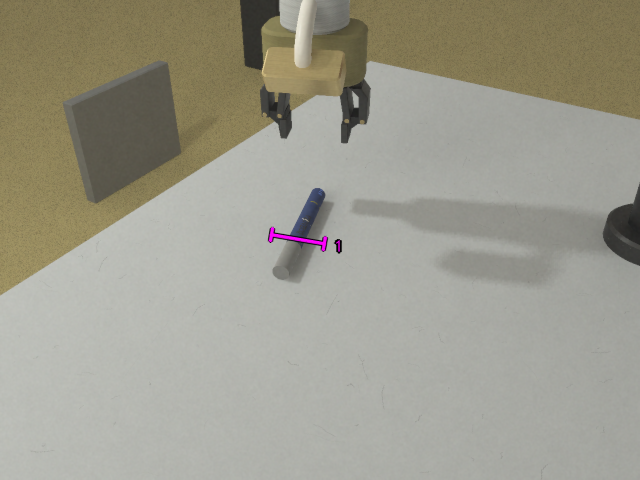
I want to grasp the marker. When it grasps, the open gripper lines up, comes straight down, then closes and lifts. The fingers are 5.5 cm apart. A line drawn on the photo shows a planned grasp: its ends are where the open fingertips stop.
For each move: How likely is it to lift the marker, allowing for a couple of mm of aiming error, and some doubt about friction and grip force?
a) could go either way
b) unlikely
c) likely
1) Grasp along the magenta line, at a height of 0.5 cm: c
